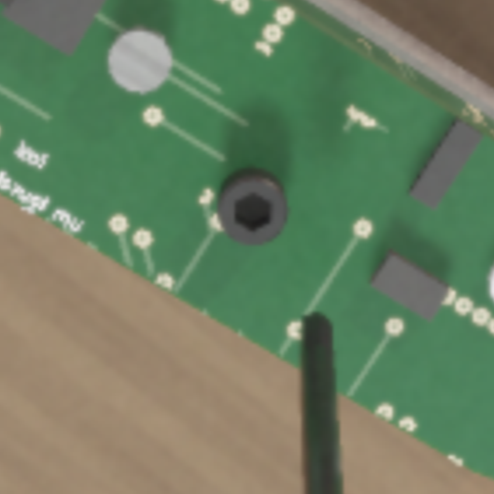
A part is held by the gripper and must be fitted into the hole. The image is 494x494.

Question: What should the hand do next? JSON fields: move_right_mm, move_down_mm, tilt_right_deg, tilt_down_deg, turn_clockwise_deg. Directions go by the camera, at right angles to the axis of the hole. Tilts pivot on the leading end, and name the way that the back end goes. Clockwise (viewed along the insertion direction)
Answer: {"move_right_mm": -6.1, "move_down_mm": -11.1, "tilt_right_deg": 2, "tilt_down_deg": -5, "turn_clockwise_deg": -10}
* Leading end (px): (315, 325)
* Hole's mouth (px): (253, 212)
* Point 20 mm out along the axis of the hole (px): (257, 257)
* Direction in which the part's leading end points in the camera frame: [-0.09, -0.37, 0.92]

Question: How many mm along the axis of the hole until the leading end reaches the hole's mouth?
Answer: Hard to tell when looking along the axis: about 0 to 11 mm. A look from the side would help.
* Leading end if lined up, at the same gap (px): (254, 227)
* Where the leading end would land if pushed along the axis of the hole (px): (312, 308)
